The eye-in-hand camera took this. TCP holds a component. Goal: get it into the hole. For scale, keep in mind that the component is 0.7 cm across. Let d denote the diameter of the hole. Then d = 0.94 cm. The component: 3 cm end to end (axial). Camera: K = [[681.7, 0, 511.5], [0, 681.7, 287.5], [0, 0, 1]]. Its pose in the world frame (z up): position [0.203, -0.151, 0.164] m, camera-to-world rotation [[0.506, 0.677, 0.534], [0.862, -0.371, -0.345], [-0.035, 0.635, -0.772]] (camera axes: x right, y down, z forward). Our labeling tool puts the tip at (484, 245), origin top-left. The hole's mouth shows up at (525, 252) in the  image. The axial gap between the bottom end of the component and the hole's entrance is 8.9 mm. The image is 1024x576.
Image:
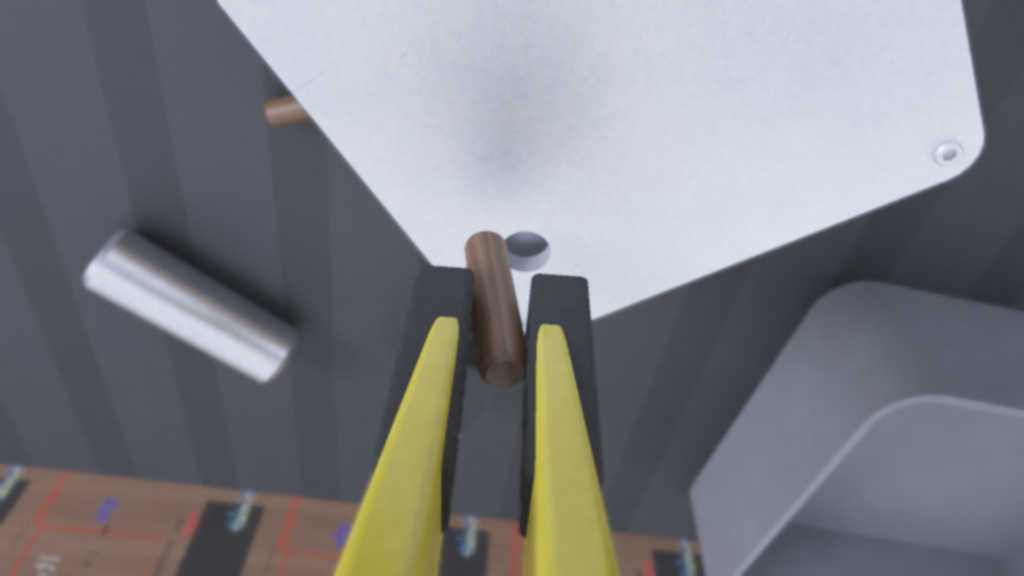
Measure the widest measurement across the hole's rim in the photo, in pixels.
51
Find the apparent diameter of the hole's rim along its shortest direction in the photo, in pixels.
41
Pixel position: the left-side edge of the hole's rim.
(499, 250)
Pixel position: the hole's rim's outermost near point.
(527, 231)
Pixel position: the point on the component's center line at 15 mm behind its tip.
(494, 302)
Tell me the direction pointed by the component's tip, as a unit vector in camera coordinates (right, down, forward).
[-0.12, -0.62, 0.78]
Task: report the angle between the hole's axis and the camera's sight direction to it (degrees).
36
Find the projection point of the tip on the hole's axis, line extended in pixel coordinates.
(524, 282)
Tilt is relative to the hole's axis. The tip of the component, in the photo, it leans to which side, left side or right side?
left
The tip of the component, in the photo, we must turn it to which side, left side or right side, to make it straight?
right
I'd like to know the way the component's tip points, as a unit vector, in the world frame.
[-0.07, -0.14, -0.99]
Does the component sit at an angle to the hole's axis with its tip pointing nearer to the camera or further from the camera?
further
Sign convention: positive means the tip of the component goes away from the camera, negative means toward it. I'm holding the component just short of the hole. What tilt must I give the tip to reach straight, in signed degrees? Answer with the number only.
-2
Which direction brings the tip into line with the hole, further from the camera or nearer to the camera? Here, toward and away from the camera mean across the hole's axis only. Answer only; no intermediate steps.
further
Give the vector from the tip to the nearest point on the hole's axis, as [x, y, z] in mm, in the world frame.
[10.1, 1.8, 0.0]
